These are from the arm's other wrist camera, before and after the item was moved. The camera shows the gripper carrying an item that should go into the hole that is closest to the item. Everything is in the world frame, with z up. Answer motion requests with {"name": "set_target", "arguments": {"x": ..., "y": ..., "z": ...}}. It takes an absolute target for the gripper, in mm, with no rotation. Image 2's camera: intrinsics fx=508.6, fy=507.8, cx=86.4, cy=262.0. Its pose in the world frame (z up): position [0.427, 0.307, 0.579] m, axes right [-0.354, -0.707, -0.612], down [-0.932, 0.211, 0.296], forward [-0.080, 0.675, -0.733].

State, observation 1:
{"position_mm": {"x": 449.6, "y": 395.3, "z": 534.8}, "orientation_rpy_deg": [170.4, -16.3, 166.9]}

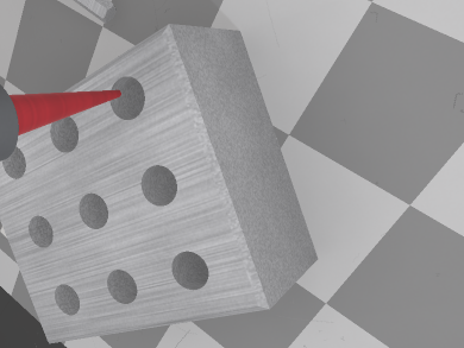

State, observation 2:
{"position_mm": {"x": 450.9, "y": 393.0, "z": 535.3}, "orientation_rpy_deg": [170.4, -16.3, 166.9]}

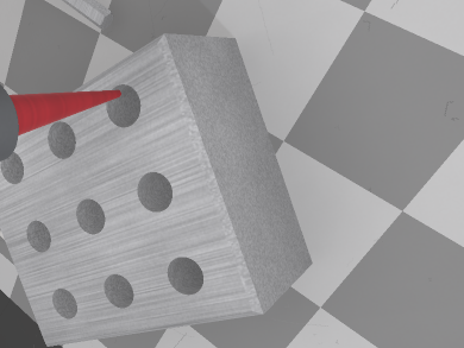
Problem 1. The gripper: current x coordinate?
450.9

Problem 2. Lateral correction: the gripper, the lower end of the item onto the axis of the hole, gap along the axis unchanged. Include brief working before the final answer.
Now at {"x": 450.9, "y": 393.0, "z": 535.3}
Move by {"x": -3.4, "y": 0.9, "z": 0.0}
x: 450.9 - 3.4 = 447.5
y: 393.0 + 0.9 = 393.9
z: 535.3 + 0.0 = 535.3
Answer: {"name": "set_target", "arguments": {"x": 447.5, "y": 393.9, "z": 535.3}}

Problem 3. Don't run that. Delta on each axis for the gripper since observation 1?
{"x": 1.3, "y": -2.3, "z": 0.5}
